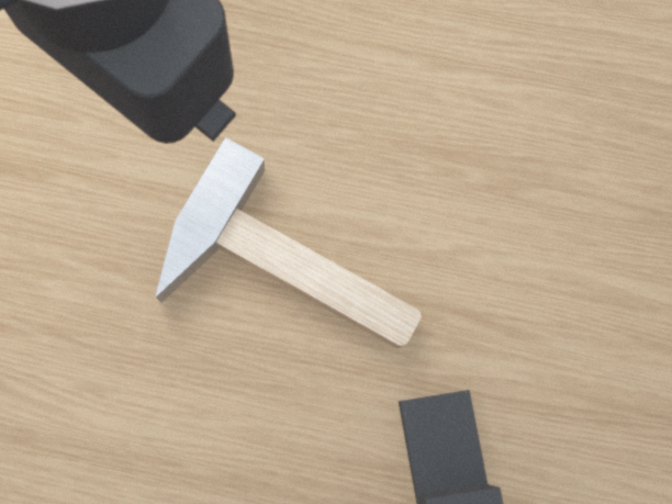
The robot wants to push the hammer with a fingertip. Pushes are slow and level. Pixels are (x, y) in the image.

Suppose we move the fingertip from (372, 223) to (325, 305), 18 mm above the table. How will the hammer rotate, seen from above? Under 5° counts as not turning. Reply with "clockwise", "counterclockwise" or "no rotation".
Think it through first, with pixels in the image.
In the image, it goes mostly down.
The center of mass is at (219, 217).
The push's line passes right of the center of mass.
Pushing down, right of the center of mass, turns it clockwise.
Answer: clockwise
